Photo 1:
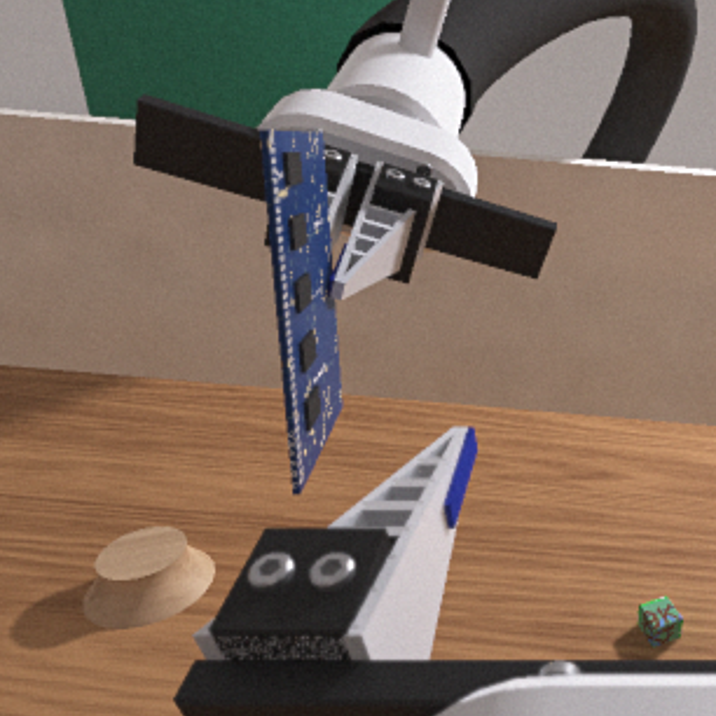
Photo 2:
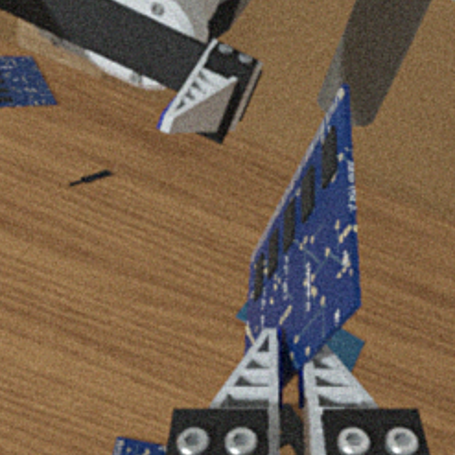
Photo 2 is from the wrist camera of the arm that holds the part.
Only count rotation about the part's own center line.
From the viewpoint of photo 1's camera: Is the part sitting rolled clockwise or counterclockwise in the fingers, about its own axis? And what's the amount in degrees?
counterclockwise, 17°
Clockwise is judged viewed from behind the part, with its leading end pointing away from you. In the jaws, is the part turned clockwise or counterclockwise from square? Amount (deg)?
clockwise, 17°
